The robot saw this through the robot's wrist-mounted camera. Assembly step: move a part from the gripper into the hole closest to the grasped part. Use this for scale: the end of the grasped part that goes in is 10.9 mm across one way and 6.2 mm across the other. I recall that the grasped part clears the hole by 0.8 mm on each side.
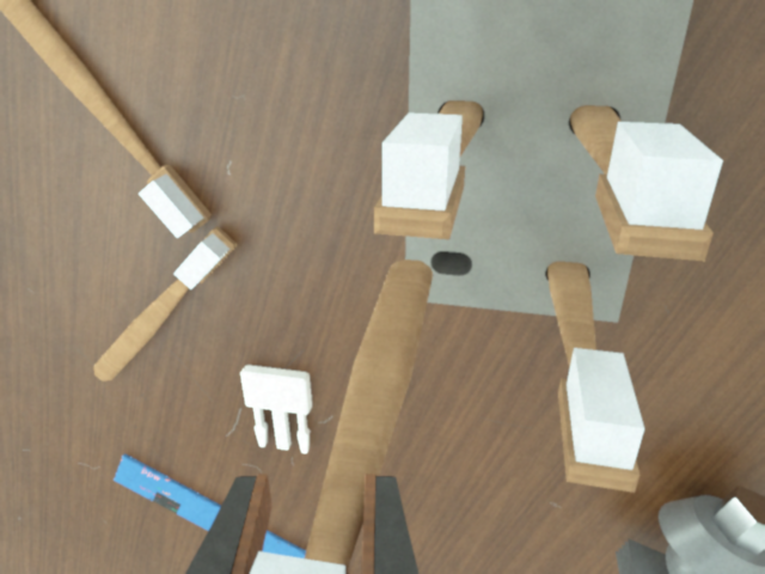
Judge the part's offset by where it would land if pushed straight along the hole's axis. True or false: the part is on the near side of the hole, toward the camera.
True
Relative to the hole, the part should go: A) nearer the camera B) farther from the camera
B
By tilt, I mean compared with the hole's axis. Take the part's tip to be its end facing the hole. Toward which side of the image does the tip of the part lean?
Left
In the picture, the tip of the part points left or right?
left
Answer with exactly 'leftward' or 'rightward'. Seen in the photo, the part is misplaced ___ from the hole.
leftward
